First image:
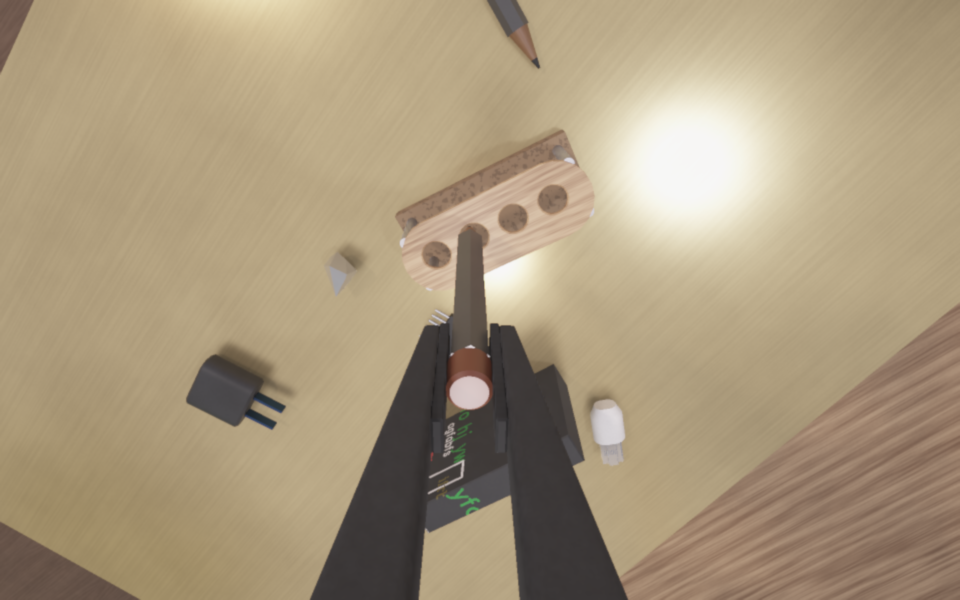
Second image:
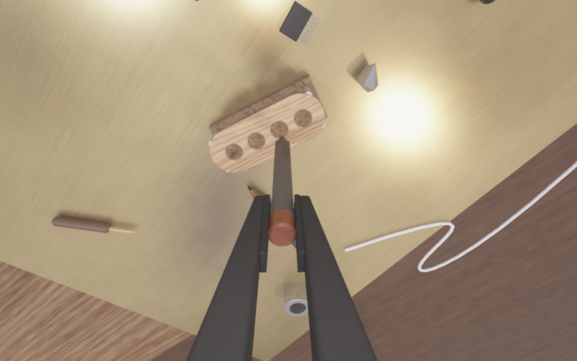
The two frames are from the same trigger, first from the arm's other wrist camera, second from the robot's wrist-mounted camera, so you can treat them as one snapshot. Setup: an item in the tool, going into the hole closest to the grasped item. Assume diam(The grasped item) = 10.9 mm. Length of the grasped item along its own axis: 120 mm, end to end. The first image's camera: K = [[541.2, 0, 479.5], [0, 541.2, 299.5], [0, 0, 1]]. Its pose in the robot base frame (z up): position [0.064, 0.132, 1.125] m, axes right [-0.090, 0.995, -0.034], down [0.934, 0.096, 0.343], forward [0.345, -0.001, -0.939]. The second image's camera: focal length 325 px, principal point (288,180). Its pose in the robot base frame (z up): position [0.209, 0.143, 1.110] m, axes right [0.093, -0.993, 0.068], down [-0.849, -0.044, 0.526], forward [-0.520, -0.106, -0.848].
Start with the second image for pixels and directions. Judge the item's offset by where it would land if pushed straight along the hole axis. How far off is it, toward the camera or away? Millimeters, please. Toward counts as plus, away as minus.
-4.7 mm
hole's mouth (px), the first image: (474,237)
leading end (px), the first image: (469,227)
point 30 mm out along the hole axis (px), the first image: (475,263)
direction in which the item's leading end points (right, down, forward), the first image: [-0.02, -0.44, 0.90]
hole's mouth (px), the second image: (279,130)
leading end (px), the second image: (282,136)
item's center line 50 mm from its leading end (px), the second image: (282,164)
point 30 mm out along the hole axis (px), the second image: (278,144)
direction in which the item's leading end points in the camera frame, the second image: [-0.02, -0.44, 0.90]
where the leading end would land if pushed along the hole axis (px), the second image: (282,136)
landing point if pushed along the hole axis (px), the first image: (469,226)

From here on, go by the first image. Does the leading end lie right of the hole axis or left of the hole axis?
left

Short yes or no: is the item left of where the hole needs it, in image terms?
Yes
